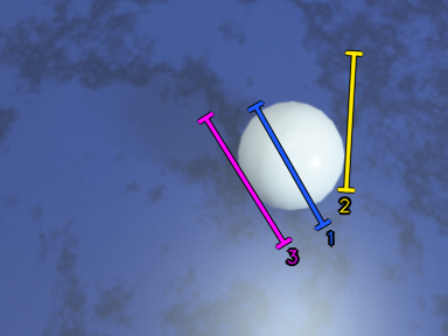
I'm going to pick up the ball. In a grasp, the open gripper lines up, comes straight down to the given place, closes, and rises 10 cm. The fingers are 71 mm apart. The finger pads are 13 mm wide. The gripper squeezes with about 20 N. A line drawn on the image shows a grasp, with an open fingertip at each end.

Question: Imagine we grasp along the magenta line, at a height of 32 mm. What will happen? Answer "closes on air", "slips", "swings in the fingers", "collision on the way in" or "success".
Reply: slips
